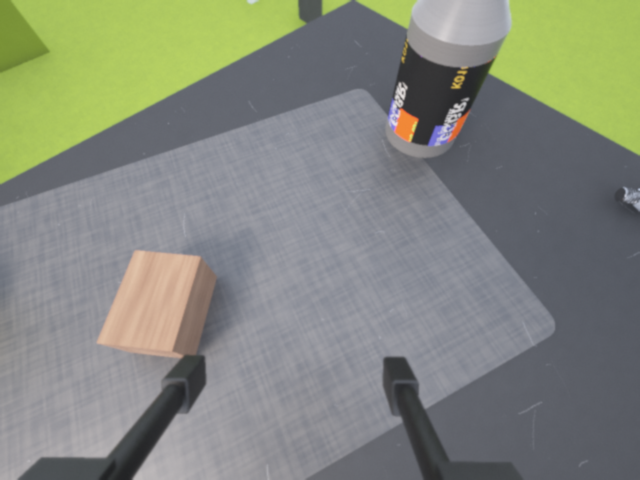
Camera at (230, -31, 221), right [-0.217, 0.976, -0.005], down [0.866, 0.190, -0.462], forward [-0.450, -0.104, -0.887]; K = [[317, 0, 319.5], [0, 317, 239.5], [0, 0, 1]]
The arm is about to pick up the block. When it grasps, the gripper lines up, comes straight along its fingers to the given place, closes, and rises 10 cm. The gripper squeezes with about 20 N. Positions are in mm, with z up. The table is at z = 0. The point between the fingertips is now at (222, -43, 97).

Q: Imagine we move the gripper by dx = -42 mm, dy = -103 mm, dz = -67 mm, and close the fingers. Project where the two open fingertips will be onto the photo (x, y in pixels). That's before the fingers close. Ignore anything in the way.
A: (115, 274) and (213, 275)

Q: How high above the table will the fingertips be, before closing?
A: 30 mm

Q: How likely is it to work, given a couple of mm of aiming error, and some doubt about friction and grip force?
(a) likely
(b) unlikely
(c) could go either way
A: a

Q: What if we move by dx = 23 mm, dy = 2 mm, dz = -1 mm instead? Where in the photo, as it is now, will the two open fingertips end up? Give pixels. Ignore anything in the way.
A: (185, 445) and (377, 447)

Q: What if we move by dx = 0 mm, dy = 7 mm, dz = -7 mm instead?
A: (230, 376) and (398, 377)

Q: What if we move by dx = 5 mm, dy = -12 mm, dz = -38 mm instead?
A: (203, 383) and (340, 384)

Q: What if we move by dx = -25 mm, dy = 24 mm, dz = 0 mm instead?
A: (288, 317) and (452, 318)

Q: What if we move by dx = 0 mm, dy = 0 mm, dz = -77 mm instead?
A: (249, 383) and (359, 384)

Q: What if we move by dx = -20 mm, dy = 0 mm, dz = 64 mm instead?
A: (146, 242) and (445, 244)

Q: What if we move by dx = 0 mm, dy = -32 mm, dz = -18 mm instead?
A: (149, 356) and (299, 357)

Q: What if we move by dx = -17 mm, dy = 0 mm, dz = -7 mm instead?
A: (227, 327) and (385, 329)
